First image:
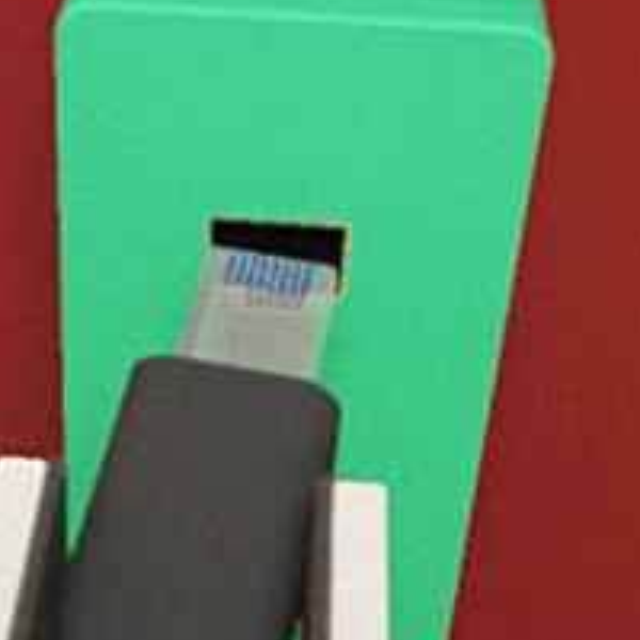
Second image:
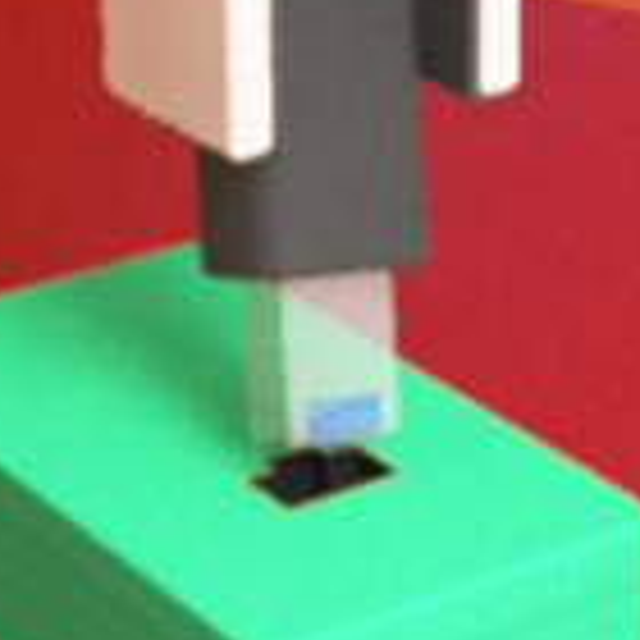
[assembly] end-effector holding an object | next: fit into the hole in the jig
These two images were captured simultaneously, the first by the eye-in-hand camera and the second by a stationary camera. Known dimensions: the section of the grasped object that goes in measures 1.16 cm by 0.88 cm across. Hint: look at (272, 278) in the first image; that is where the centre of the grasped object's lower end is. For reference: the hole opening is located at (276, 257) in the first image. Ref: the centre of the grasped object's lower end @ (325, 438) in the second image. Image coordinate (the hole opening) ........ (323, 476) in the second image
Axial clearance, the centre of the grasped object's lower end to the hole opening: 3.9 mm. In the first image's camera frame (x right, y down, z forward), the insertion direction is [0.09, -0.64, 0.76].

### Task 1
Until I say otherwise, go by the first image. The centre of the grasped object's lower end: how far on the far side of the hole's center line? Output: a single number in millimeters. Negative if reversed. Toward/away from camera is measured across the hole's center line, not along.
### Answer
0

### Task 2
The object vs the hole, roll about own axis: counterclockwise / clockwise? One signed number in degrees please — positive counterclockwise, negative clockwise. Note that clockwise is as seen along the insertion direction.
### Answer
0

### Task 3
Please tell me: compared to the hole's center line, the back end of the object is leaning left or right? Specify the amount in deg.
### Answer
9 degrees left

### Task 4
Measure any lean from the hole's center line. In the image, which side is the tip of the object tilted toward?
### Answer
Right

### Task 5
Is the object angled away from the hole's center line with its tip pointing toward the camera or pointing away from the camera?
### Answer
toward

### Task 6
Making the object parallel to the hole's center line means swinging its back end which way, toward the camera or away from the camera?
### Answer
toward

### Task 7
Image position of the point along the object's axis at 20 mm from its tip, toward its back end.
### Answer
(223, 457)

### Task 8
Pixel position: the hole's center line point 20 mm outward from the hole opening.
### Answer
(267, 385)

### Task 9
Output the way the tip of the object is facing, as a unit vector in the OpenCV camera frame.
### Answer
[0.24, -0.83, 0.51]

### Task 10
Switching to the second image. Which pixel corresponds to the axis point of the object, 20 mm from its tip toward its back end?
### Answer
(311, 216)

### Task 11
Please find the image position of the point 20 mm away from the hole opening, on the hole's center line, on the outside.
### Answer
(319, 274)

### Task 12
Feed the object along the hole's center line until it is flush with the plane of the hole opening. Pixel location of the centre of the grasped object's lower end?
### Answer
(325, 476)

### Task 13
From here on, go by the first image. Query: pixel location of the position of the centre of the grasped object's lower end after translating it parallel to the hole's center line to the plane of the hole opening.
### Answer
(274, 255)

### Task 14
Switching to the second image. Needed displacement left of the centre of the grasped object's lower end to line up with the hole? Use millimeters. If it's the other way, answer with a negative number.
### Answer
0

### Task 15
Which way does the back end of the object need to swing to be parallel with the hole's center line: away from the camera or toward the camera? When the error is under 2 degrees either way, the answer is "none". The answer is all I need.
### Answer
toward

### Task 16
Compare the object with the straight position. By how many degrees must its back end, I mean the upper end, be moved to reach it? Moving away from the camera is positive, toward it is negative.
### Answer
-20°
